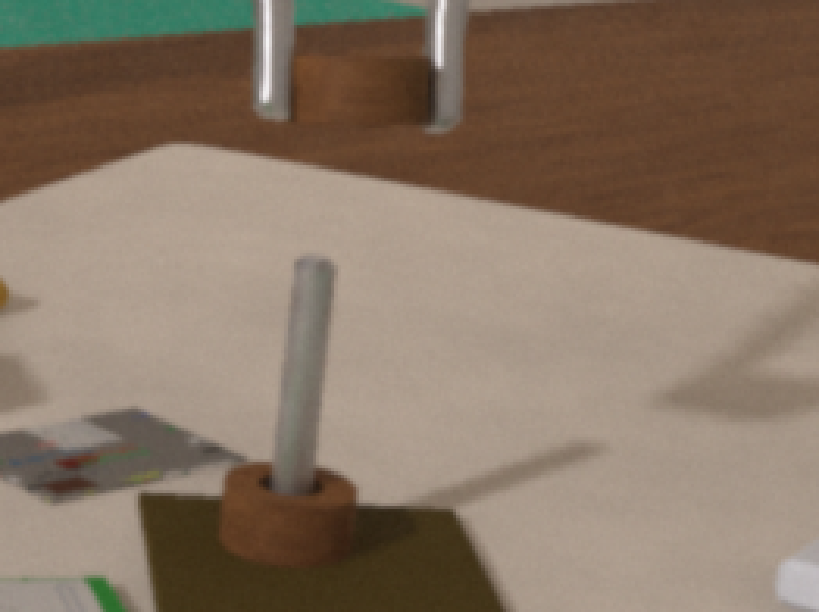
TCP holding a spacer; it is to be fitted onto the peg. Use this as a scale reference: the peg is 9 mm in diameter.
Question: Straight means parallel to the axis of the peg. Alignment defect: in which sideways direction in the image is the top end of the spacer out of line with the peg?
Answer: Left
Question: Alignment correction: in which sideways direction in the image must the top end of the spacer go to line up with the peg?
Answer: Right
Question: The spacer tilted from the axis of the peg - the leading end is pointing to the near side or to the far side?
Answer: Near side
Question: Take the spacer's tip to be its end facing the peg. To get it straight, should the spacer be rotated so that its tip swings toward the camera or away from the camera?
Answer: Away from the camera
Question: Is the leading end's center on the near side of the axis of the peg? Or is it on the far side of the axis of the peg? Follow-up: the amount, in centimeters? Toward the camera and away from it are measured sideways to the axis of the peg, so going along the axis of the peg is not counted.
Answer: Unclear from this view: probably between 0.7 cm to the near side and 0.4 cm to the far side. I'd look again from closer, or from another side.
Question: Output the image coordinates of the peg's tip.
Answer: [316, 257]
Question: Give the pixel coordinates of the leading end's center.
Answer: [357, 121]
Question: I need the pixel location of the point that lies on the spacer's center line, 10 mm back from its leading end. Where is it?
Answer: [358, 73]
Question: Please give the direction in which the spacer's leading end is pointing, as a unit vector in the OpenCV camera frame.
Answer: [-0.01, 0.99, 0.14]
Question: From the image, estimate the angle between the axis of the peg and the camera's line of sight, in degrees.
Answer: 76
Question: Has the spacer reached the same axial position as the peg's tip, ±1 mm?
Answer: No
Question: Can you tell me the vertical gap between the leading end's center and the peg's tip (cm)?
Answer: 3.0
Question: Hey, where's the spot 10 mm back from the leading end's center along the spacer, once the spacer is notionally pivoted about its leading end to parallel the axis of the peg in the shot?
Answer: [362, 74]
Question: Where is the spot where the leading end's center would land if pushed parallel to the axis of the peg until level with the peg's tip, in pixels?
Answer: [341, 260]
